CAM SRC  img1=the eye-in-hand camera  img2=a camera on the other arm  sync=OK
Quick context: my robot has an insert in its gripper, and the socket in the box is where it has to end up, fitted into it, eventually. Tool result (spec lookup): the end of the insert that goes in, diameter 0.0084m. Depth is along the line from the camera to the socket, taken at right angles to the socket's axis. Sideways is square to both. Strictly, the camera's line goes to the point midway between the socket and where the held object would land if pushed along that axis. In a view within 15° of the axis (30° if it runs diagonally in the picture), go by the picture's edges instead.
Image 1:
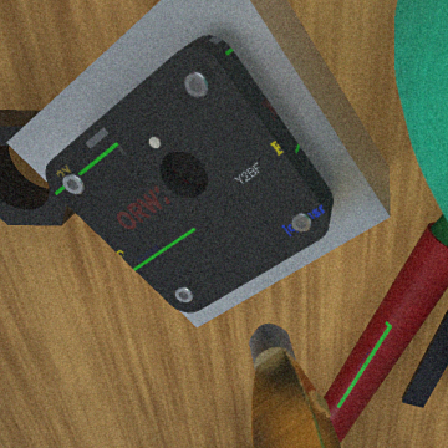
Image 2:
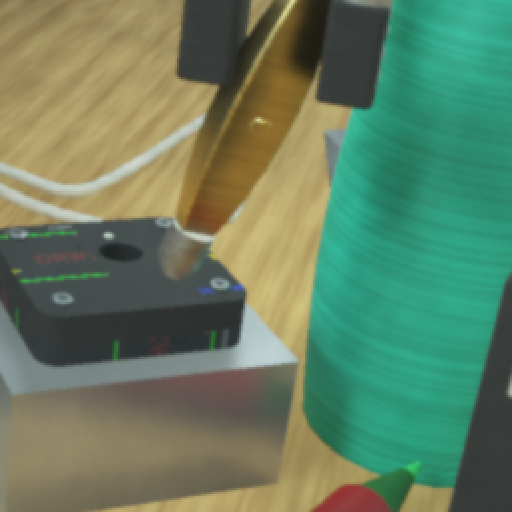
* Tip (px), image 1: (267, 333)
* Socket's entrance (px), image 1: (183, 175)
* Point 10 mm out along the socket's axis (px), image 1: (167, 196)
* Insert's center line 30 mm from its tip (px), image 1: (293, 437)
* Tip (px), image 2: (172, 271)
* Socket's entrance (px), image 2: (120, 251)
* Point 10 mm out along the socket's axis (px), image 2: (124, 208)
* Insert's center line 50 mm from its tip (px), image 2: (292, 34)
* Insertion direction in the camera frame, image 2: [-0.09, 0.88, 0.46]
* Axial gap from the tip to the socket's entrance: 12.0 mm
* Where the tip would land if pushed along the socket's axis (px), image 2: (165, 327)
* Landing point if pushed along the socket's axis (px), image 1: (276, 302)

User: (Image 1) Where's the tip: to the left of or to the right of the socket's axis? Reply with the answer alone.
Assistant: Right

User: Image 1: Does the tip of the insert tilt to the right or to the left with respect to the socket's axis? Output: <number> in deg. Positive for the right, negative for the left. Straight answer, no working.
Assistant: -16

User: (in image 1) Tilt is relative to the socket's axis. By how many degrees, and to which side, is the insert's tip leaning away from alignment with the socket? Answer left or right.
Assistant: 16 degrees, left

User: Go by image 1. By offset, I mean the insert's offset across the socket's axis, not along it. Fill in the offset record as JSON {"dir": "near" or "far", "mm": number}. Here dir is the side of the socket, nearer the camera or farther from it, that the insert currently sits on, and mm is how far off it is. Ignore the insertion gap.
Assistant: {"dir": "far", "mm": 18.2}

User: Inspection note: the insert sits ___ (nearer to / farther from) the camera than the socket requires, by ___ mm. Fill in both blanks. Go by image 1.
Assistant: Farther from, 18.2 mm

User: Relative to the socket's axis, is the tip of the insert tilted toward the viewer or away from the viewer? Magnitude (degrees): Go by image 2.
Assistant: Away, 4 degrees

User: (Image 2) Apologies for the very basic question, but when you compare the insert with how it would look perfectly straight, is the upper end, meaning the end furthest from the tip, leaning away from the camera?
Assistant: No
